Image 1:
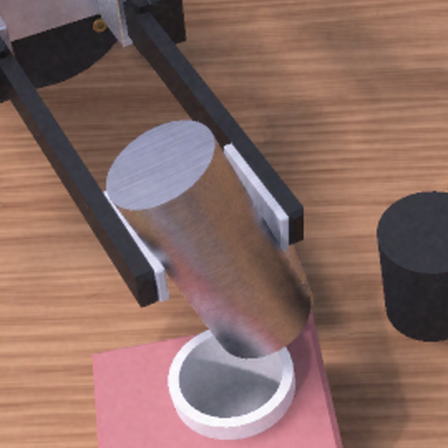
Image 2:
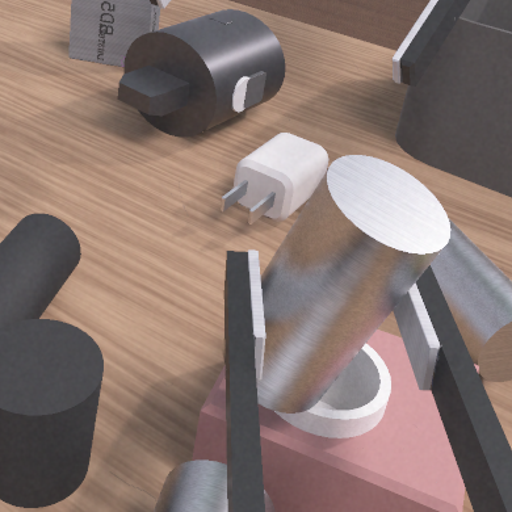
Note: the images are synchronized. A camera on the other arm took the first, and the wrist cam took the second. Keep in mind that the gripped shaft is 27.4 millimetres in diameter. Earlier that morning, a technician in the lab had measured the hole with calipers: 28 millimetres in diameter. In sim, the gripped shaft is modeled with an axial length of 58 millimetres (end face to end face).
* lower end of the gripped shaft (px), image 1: (263, 316)
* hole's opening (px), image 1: (230, 373)
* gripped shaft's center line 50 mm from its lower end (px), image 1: (175, 187)
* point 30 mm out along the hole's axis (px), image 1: (212, 302)
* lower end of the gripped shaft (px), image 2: (274, 361)
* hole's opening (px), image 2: (325, 367)
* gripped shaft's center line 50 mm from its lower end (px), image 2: (370, 226)
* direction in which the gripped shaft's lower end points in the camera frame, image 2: [-0.32, 0.75, 0.58]
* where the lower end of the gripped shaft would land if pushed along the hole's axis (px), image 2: (269, 381)
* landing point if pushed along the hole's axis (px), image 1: (266, 331)
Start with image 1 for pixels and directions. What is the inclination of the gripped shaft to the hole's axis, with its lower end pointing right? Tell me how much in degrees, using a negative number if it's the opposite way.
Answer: 16
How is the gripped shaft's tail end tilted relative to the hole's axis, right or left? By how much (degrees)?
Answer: left, 16°
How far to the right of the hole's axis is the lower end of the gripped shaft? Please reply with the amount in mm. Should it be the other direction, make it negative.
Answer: 12
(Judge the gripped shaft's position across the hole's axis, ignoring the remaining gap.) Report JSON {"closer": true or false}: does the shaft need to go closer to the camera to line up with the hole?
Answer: {"closer": true}
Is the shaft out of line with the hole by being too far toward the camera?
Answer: No
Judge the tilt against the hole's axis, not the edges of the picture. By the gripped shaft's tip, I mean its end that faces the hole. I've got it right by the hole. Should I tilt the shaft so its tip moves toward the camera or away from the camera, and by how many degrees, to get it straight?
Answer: Tip away from the camera, 5°
